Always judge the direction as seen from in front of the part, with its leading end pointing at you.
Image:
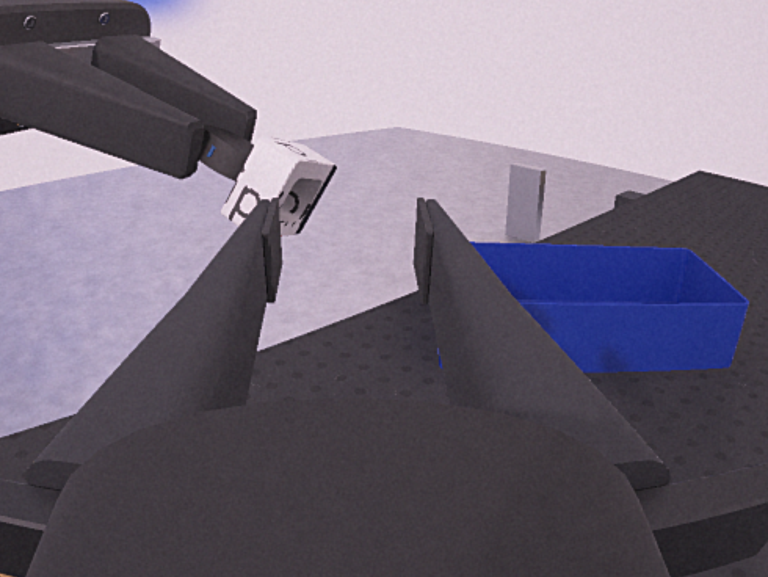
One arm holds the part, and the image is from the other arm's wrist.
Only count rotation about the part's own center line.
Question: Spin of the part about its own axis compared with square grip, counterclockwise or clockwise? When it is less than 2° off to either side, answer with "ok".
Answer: clockwise
